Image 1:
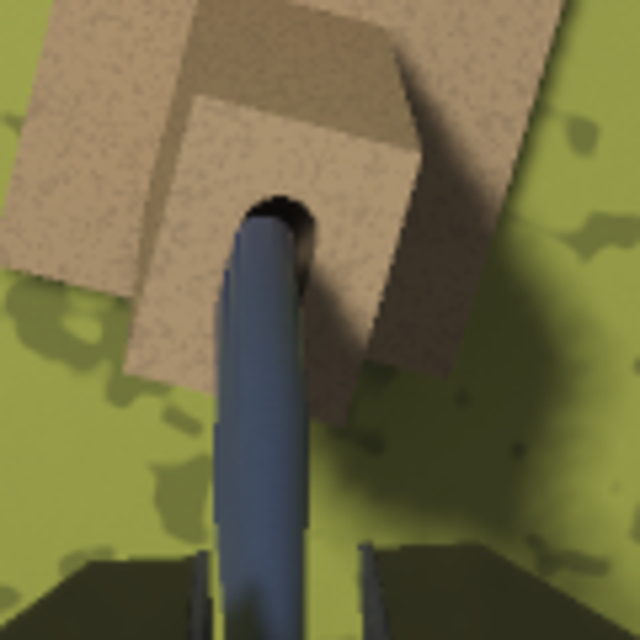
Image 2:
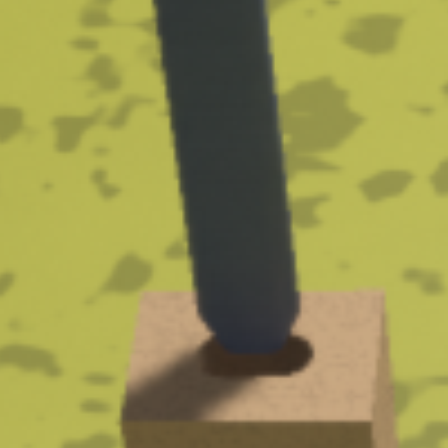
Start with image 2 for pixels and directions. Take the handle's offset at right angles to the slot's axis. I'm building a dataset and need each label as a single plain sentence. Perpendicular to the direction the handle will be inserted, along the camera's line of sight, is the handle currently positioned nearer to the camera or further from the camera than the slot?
It is positioned further from the camera.
